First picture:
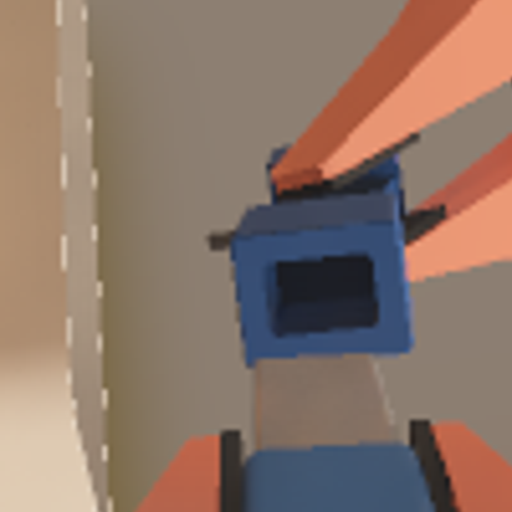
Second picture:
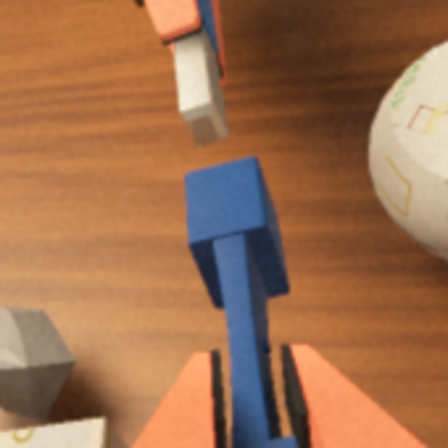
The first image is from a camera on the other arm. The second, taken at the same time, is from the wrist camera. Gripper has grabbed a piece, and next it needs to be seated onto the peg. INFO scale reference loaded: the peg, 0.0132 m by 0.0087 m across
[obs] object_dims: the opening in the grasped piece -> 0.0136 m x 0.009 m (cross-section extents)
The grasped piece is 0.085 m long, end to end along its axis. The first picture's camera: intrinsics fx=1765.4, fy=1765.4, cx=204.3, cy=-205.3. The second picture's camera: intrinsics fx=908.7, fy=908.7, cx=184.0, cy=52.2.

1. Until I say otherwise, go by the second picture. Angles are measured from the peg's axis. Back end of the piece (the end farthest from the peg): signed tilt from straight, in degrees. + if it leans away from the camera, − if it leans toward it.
-5°

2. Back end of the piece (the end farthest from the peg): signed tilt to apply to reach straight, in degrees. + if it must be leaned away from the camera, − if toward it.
5°

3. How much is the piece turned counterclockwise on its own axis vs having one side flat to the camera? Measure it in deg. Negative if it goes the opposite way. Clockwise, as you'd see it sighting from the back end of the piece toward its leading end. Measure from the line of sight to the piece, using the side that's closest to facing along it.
10

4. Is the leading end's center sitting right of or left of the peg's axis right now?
right

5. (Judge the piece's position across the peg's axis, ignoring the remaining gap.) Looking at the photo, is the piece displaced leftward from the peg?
No

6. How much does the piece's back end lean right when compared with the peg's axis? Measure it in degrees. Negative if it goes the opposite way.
-1

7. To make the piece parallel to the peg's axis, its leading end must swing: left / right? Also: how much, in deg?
left, 1°

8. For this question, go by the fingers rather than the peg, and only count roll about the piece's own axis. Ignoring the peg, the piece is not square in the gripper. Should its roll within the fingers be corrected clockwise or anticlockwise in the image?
Clockwise

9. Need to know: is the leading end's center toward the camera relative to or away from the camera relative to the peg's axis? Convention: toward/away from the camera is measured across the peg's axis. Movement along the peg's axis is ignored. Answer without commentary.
toward

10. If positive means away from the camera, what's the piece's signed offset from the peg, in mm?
-3.1 mm
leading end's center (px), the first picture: (321,294)
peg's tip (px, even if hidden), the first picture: (315,392)
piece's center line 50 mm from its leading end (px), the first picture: (333,220)
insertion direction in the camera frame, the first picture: [-0.02, -0.06, -1.00]
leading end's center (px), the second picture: (232,197)
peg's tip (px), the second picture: (205,130)
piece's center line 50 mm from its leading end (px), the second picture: (255,395)
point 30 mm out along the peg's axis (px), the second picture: (217,224)
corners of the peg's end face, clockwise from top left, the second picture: (185,119), (210,110), (225,141), (200,149)
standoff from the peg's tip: 25.7 mm
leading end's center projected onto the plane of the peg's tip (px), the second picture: (220,118)
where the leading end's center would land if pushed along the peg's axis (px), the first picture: (331,348)
